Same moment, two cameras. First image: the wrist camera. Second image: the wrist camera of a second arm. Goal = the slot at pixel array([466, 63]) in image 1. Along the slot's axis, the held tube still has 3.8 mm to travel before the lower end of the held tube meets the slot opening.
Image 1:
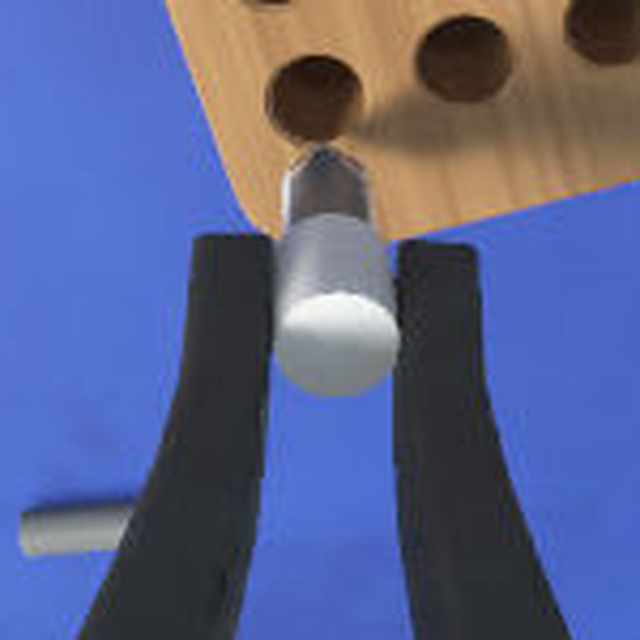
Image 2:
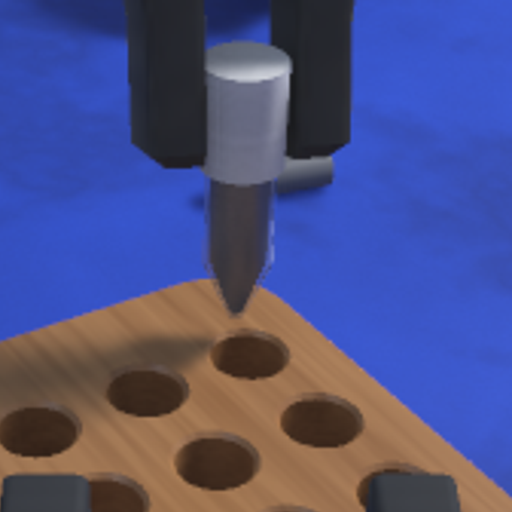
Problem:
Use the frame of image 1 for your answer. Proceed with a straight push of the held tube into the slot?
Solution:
Not yet. Shift the held tube 16.9 mm right and 7.6 mm to the near side. Then slide it straight in.
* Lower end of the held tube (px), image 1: (324, 153)
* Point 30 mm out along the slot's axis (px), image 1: (491, 184)
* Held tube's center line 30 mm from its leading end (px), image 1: (334, 296)
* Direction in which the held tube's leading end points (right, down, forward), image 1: [-0.08, -0.54, 0.84]
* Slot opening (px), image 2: (145, 389)
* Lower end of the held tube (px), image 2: (235, 314)
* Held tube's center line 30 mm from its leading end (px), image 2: (242, 122)
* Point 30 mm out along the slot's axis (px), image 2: (153, 199)
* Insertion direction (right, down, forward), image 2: [-0.05, 0.74, 0.67]
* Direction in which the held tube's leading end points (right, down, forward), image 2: [-0.02, 0.76, 0.65]
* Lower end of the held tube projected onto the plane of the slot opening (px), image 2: (233, 335)
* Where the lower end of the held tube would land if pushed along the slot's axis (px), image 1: (324, 138)
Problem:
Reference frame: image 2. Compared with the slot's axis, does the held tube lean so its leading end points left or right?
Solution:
Right
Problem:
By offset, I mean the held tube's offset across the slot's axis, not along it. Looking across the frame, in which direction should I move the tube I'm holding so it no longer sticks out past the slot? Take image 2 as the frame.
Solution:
To the left.
